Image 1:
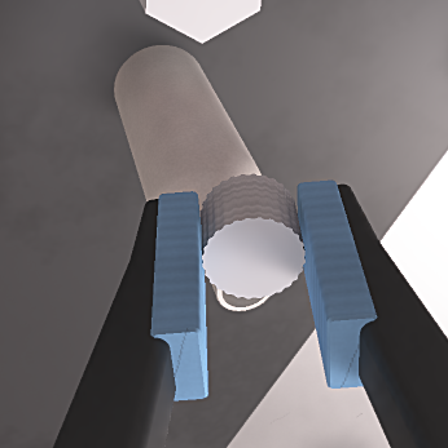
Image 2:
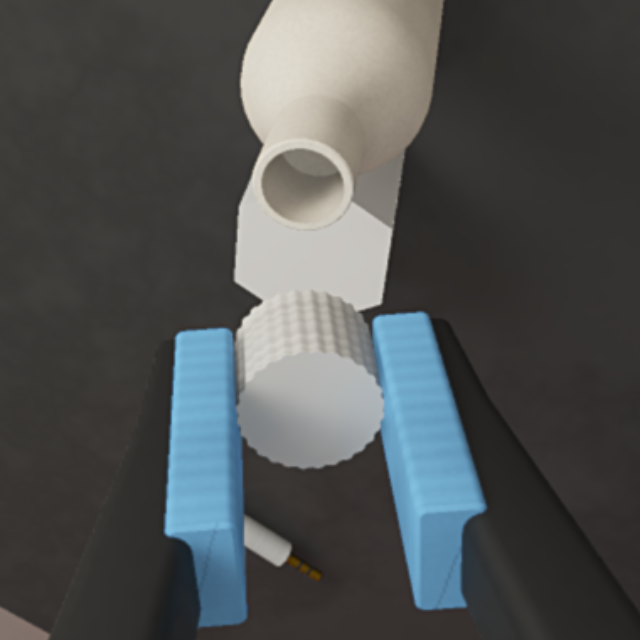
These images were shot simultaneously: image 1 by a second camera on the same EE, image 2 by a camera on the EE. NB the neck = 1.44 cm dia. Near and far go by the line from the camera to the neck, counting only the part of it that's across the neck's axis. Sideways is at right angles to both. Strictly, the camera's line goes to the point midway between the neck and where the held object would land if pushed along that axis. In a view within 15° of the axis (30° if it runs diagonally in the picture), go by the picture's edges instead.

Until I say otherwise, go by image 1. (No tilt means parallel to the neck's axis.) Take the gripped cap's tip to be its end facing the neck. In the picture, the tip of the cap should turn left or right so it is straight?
left

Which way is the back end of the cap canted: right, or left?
It's canted left.

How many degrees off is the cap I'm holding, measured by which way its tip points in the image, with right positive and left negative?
11.8°

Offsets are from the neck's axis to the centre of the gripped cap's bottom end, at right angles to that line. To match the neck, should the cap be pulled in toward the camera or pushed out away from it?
Pushed out

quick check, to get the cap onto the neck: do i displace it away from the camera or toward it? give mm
away from the camera, 23.3 mm
